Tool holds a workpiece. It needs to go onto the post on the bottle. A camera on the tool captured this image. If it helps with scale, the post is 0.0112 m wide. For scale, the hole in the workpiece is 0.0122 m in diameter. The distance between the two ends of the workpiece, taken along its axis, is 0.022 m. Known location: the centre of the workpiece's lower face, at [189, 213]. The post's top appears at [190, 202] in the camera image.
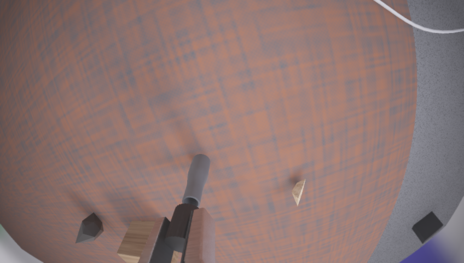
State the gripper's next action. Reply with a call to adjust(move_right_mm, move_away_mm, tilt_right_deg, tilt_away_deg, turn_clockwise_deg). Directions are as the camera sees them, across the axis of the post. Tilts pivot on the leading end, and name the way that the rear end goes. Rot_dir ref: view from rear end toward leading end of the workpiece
adjust(-0.3, -0.4, 1, -2, 0)
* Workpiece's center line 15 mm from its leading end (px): [183, 234]
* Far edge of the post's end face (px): [189, 208]
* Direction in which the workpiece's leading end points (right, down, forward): [0.03, -0.42, 0.91]
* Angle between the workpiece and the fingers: 2 deg
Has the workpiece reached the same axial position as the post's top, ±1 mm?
No
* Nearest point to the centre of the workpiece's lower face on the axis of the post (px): [188, 212]
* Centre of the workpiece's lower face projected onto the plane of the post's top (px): [191, 203]
